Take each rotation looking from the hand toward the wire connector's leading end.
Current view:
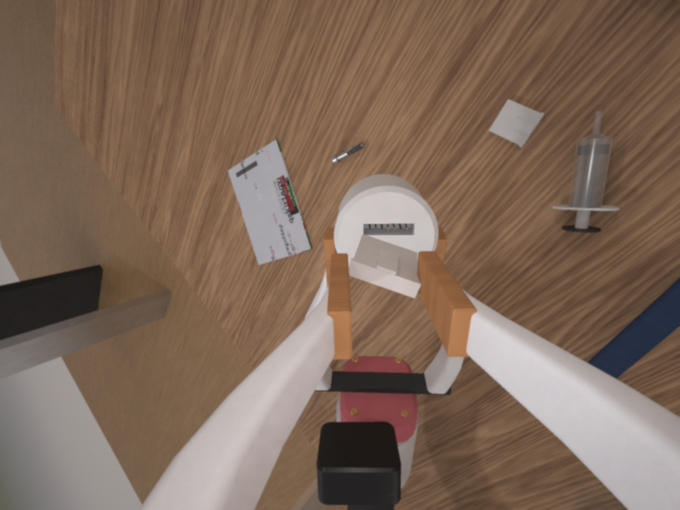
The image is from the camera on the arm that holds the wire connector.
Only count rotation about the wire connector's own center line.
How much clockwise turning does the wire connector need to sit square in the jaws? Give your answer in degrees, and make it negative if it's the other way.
-17.5
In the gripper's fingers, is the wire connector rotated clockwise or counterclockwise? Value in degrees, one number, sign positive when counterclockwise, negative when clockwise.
-17.5
